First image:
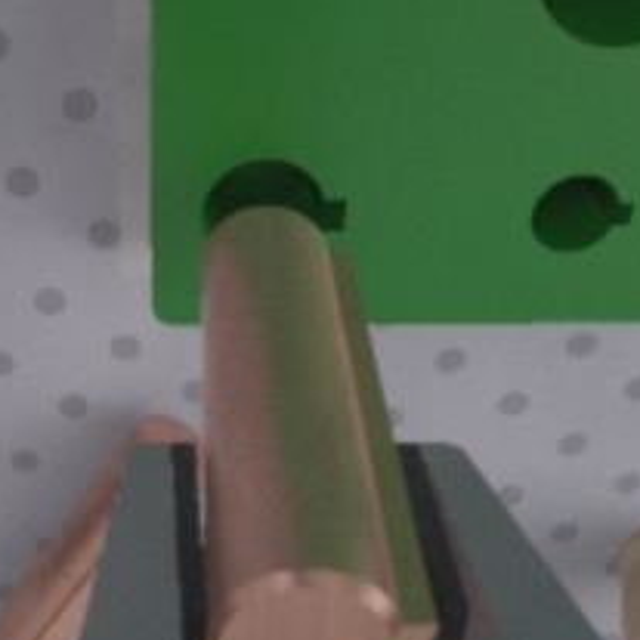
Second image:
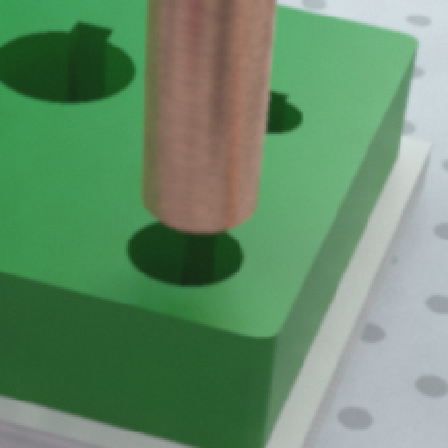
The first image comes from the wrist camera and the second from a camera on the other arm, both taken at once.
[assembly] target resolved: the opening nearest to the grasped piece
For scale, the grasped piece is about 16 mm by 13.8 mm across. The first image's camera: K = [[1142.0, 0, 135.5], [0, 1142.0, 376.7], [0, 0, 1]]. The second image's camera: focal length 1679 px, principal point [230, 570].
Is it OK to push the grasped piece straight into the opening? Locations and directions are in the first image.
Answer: No. Tilt the grasped piece's rear end 2° to the right, pivoting on its leading end. Move the grasped piece 1 mm to the right and 1 mm nearer to the camera. Then guide it straight in.

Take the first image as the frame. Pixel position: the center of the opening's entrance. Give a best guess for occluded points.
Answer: [263, 216]

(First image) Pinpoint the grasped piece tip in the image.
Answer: [264, 259]

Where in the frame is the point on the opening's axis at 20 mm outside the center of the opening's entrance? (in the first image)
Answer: [282, 309]

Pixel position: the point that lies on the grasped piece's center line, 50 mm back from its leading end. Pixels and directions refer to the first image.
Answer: [299, 592]

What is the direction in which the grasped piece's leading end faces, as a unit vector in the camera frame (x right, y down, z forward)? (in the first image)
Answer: [0.04, -0.57, 0.82]

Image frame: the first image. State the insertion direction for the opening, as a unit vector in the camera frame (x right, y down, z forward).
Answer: [0.00, -0.58, 0.81]

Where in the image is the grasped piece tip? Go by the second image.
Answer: [199, 203]

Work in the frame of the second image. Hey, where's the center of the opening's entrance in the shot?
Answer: [185, 252]

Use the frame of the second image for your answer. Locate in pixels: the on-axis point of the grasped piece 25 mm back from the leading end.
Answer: [212, 5]

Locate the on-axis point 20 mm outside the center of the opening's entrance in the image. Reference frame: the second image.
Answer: [198, 102]

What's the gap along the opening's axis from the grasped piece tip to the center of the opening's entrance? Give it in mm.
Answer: 8 mm

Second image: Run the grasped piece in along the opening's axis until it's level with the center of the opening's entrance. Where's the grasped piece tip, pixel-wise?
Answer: [194, 257]

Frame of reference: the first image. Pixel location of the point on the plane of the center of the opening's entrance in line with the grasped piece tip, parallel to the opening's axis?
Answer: [257, 226]
